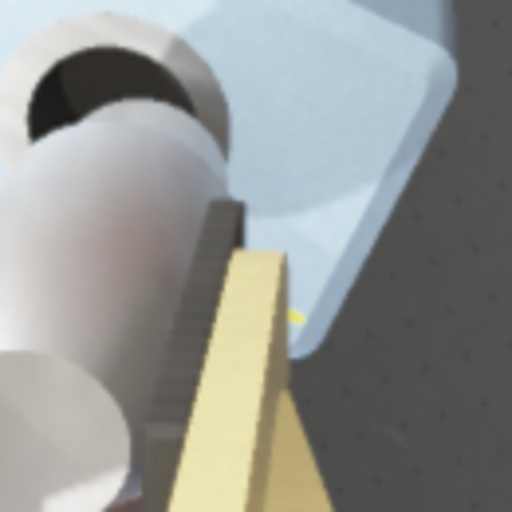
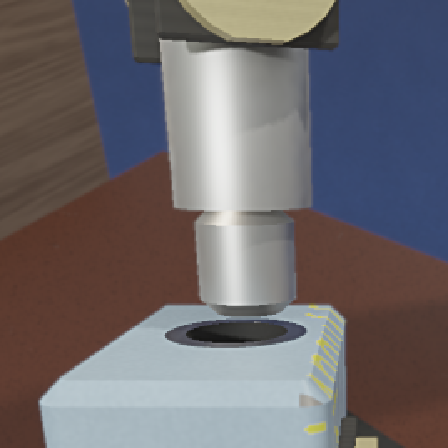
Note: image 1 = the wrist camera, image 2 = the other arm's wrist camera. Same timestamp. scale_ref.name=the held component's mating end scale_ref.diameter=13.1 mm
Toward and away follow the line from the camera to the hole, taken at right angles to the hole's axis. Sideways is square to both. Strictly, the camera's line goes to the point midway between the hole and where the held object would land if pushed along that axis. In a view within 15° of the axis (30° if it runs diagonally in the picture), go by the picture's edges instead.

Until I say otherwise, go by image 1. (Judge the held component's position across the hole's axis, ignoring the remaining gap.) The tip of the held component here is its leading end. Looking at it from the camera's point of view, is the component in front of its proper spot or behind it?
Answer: behind
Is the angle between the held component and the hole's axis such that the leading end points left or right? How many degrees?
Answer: right, 0.6 degrees
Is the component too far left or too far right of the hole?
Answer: right
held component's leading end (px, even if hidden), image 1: (148, 170)
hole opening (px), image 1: (112, 127)
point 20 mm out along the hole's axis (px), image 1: (64, 224)
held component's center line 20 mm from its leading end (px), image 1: (101, 274)
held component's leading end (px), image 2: (249, 310)
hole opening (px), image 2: (237, 332)
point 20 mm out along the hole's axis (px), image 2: (227, 176)
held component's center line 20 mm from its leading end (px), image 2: (241, 158)
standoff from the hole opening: 2.2 mm
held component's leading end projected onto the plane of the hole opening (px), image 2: (250, 326)
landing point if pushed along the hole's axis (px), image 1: (152, 161)
